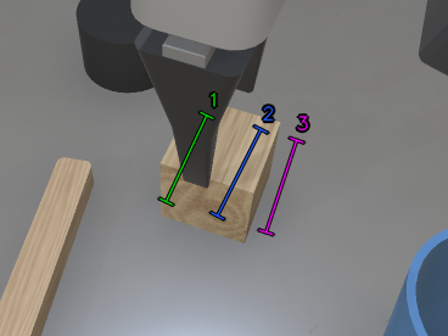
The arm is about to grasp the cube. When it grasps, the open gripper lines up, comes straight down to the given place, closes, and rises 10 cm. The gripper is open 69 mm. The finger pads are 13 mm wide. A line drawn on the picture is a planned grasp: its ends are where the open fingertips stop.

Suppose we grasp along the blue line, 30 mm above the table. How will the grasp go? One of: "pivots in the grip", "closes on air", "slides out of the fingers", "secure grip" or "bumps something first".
secure grip
